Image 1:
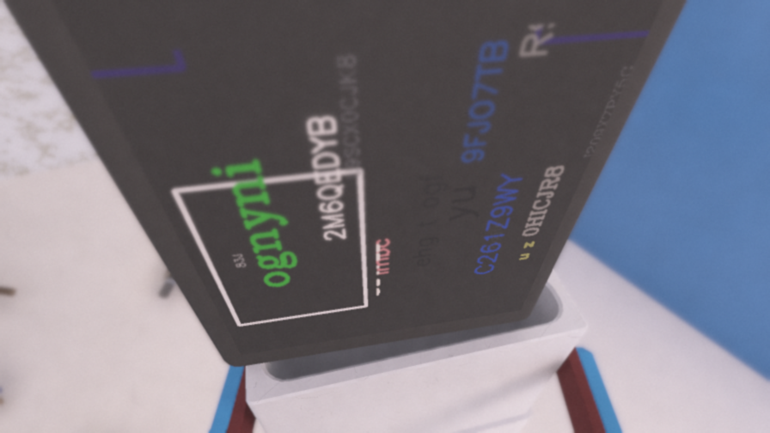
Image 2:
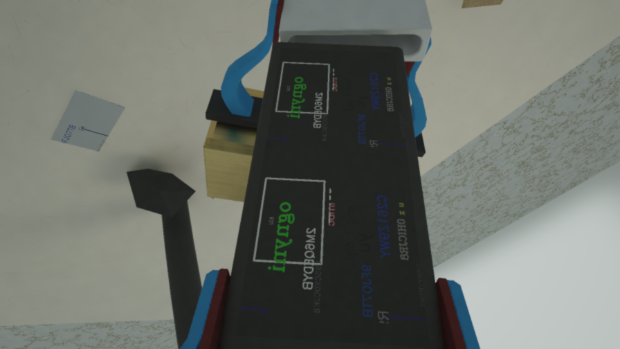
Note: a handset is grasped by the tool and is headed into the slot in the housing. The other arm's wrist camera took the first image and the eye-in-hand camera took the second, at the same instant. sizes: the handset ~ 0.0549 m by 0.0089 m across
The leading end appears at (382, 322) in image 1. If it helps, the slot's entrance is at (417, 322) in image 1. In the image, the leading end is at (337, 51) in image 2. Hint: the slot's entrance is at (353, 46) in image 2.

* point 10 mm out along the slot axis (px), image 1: (422, 292)
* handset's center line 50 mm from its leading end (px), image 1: (384, 46)
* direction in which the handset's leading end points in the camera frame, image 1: [-0.01, 0.69, 0.73]
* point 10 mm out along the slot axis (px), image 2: (353, 62)
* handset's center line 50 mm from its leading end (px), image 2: (335, 146)
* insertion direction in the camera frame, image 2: [0.05, -0.84, 0.54]
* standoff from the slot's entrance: 3 mm
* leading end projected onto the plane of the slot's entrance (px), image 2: (337, 47)
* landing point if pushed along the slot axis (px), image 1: (381, 331)
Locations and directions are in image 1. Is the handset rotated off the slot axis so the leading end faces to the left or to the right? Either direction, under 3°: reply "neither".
neither
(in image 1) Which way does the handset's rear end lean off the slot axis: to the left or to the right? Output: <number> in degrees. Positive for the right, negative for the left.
0
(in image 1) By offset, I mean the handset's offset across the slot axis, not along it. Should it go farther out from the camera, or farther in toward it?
Farther out from the camera, 2 mm.
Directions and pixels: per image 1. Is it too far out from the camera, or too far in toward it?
Too far in toward the camera, 2 mm.
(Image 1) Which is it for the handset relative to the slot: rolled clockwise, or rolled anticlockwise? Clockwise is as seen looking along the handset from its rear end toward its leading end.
clockwise
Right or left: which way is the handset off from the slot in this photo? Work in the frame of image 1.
It's off to the left.
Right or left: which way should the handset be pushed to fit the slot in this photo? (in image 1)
It should be pushed to the right.
